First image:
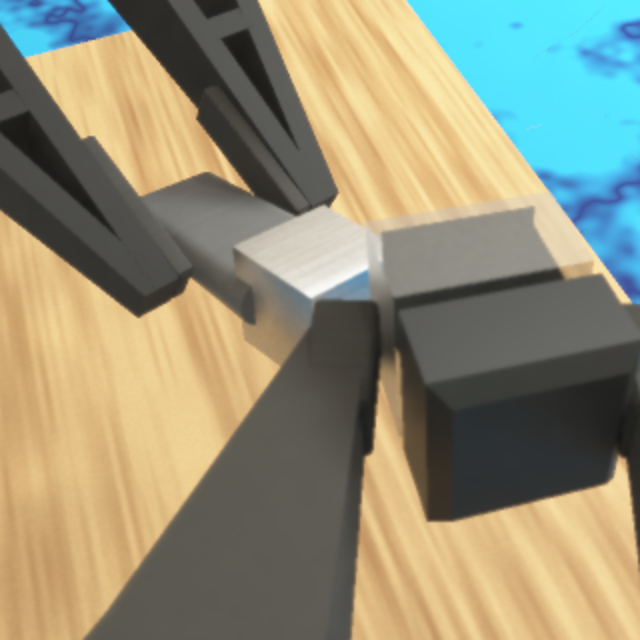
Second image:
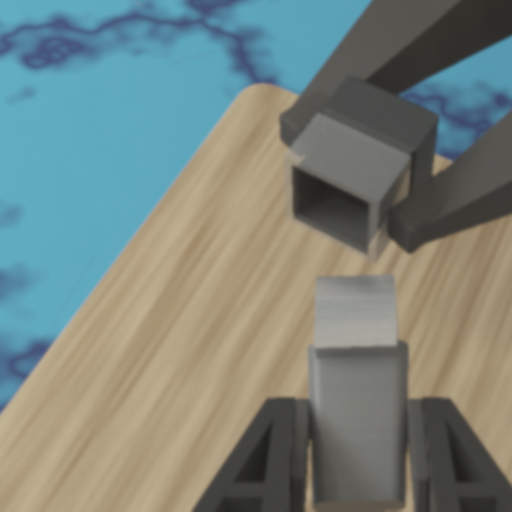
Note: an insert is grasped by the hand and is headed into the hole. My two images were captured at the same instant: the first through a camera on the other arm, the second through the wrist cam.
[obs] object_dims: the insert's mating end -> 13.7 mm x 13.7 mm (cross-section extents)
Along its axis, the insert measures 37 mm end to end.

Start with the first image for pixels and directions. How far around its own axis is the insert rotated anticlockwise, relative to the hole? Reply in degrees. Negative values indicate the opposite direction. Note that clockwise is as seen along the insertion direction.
+5
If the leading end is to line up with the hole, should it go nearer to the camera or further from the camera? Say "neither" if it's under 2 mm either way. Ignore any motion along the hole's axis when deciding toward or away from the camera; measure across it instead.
Nearer
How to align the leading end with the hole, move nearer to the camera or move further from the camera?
Nearer
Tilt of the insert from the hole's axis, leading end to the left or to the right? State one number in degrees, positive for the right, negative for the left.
+30
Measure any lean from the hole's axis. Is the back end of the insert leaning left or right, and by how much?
Left, 30°
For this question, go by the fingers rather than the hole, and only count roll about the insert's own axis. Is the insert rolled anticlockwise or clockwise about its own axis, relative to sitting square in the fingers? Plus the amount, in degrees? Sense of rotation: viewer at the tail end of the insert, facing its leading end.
Anticlockwise, 4 deg
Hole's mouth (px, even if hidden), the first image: [458, 279]
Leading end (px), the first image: [357, 320]
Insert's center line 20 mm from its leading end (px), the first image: [250, 251]
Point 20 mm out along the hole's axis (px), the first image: [410, 175]
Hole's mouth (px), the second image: [330, 210]
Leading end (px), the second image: [357, 293]
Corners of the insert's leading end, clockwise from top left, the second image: [318, 276], [392, 274], [396, 310], [324, 312]
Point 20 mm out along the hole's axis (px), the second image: [268, 294]
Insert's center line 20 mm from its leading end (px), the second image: [358, 401]
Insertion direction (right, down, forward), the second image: [0.51, -0.62, 0.60]
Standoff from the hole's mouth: 7 mm
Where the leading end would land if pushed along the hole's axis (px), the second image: [377, 265]
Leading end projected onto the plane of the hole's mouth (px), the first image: [370, 361]
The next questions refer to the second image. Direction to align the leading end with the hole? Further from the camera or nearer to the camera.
Nearer
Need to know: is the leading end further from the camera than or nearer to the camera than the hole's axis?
Further
